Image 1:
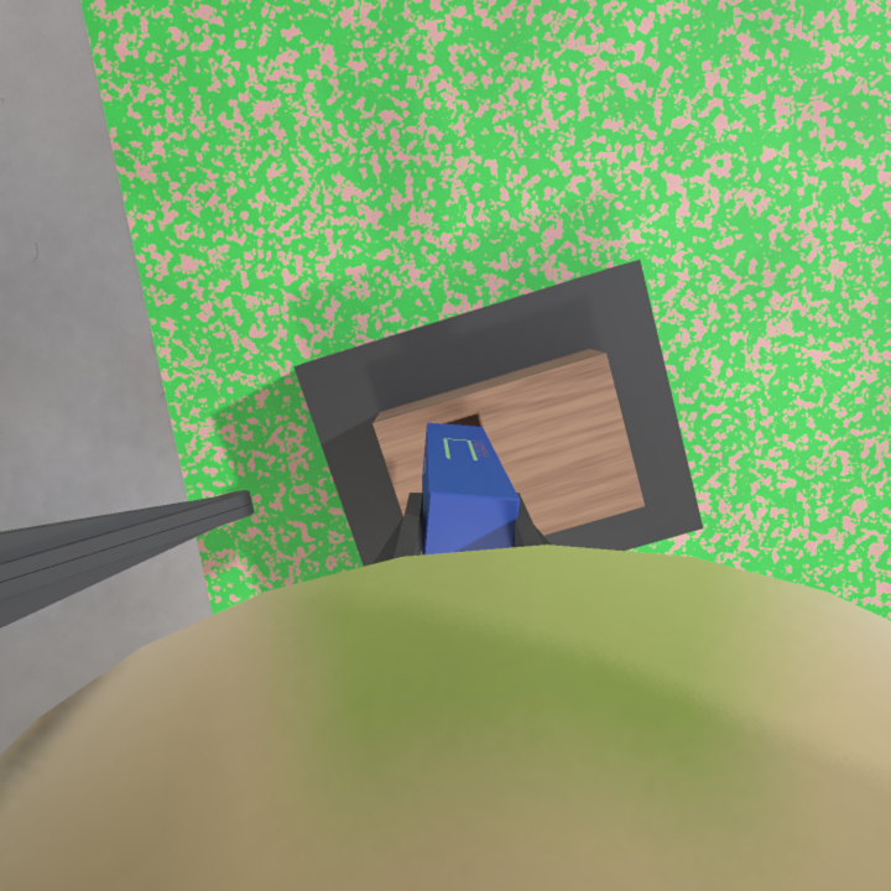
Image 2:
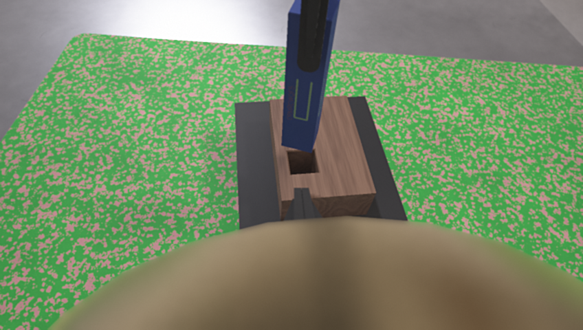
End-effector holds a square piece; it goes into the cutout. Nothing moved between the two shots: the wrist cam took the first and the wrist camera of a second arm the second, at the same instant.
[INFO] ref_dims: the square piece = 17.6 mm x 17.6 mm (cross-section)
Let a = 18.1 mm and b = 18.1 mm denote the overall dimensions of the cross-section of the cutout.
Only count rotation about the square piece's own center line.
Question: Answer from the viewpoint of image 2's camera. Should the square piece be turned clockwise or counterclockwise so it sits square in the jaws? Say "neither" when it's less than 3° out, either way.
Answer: counterclockwise
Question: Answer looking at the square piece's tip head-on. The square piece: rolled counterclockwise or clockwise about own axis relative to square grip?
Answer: counterclockwise
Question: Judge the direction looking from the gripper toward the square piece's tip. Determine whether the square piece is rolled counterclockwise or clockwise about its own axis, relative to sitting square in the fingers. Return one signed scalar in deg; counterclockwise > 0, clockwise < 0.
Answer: -5
